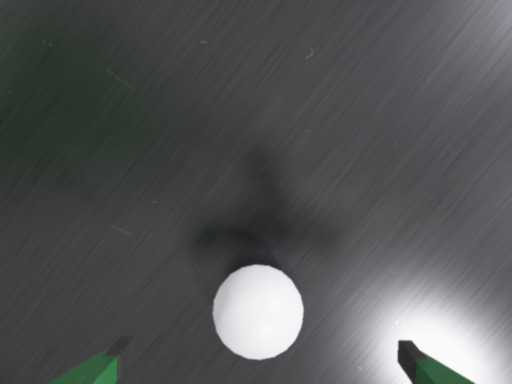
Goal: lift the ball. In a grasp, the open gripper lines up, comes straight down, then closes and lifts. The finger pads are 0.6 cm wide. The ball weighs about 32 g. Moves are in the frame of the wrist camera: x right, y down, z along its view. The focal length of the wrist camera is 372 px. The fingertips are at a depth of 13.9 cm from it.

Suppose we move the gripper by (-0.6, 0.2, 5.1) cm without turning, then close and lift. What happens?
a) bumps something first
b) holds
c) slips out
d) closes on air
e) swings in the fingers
b

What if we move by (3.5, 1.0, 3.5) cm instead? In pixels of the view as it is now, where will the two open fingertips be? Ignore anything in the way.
(232, 338) and (443, 341)

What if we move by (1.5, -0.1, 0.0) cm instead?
(175, 343) and (438, 347)
